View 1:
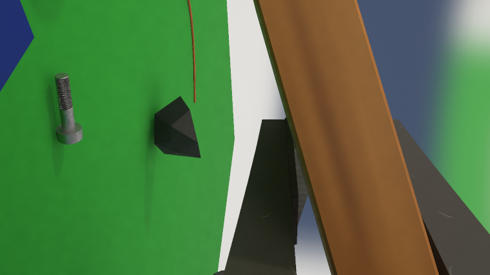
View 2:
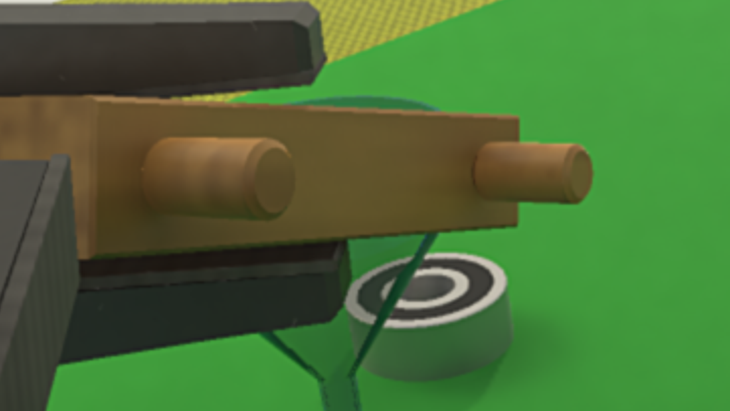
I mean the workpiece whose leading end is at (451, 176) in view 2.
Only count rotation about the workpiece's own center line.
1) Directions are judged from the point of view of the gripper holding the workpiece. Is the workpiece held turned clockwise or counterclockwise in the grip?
Counterclockwise
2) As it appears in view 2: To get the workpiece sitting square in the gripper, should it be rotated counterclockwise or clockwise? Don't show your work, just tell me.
Counterclockwise
